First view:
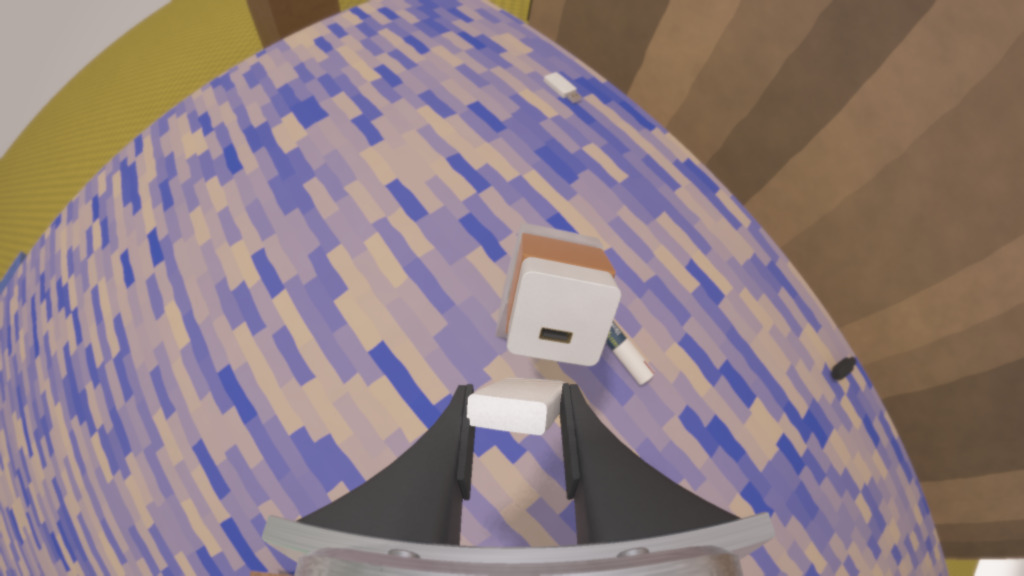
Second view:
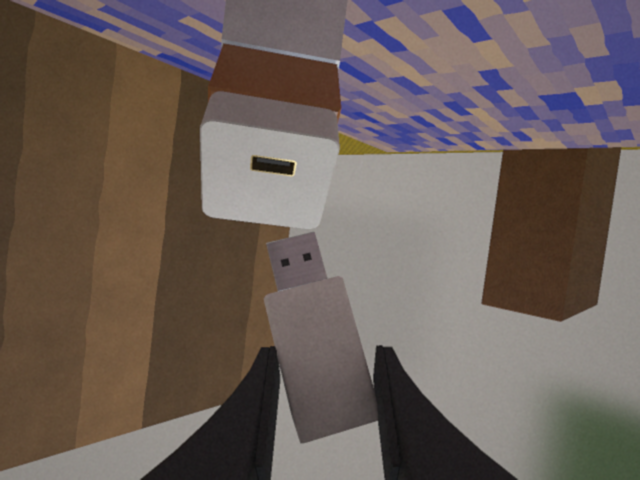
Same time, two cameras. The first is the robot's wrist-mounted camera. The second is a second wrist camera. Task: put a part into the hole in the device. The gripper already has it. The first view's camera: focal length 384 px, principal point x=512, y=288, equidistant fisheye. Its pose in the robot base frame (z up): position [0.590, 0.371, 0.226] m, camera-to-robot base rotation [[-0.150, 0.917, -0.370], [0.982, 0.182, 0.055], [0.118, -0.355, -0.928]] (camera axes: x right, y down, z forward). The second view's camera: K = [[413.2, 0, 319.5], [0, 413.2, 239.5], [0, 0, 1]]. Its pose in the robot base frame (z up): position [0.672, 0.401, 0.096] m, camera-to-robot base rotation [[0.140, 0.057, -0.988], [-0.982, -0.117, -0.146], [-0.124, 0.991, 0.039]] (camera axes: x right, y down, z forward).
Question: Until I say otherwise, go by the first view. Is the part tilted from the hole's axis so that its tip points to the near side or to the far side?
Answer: far side
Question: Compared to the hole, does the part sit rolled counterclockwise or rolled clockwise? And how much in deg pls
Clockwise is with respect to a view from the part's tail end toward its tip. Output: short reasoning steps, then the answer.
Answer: Across its tip, its midline runs from x=543, y=392 to x=544, y=379
Matched to the hole, that would run from x=541, y=392 to x=545, y=379
So it's rolled about 12° counterclockwise
So: 12 degrees counterclockwise
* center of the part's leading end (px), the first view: x=543, y=386
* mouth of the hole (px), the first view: x=555, y=335
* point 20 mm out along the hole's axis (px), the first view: x=560, y=365
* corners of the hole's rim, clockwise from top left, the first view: x=541, y=327, x=572, y=332, x=569, y=343, x=539, y=338
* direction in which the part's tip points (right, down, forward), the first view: [0.27, 0.10, 0.96]
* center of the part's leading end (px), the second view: x=290, y=239
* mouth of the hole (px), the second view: x=273, y=165
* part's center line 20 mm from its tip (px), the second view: x=311, y=320
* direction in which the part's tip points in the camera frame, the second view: [-0.26, -0.94, 0.21]
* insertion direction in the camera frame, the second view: [-0.01, -0.73, 0.68]
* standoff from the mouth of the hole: 30.6 mm
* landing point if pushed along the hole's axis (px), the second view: x=294, y=162
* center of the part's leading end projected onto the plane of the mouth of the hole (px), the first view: x=540, y=337
